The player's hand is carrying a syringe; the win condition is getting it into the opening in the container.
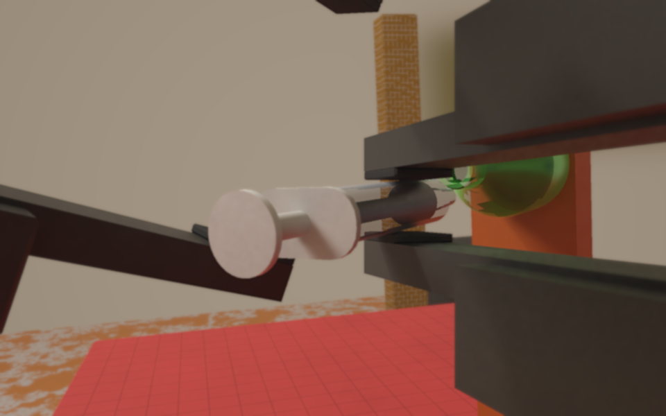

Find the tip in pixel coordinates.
[447, 196]

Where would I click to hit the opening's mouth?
[454, 170]

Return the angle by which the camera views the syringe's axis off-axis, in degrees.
22°

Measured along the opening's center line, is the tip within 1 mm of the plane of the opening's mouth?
no

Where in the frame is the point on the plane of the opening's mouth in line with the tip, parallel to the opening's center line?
[454, 195]

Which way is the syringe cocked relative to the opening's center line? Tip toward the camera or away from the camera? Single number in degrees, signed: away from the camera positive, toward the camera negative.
0

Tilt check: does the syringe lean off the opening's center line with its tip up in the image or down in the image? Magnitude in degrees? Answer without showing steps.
0°

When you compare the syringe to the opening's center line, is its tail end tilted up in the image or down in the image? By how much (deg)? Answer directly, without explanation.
0°

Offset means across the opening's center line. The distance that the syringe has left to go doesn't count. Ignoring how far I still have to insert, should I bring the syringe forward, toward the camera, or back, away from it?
I should bring it forward.

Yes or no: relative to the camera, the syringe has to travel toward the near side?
Yes

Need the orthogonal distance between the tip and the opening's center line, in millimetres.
7 mm
